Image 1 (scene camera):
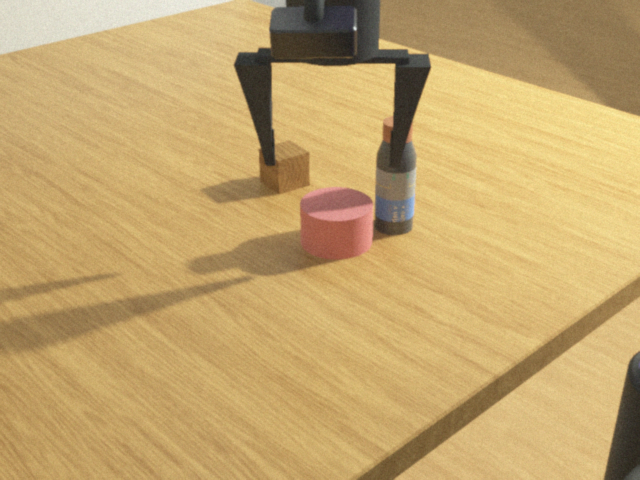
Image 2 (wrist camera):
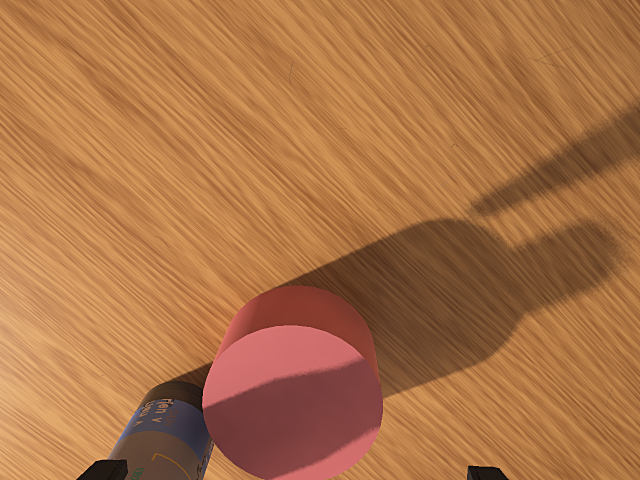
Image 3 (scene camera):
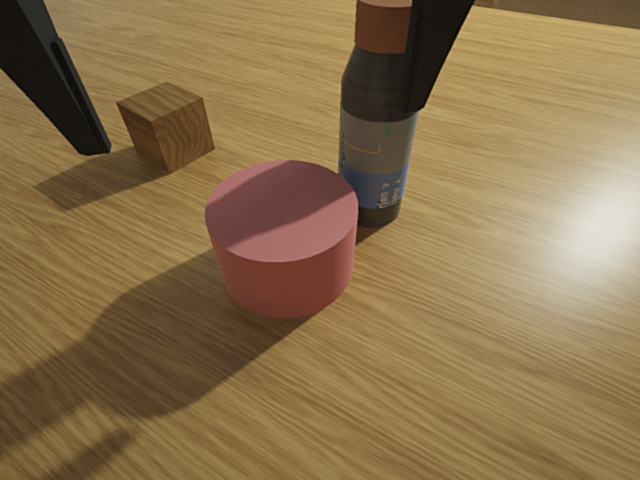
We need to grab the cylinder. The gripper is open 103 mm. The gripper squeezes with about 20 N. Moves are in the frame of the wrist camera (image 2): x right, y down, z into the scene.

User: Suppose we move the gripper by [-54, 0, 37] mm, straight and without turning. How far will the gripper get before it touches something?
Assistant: All the way
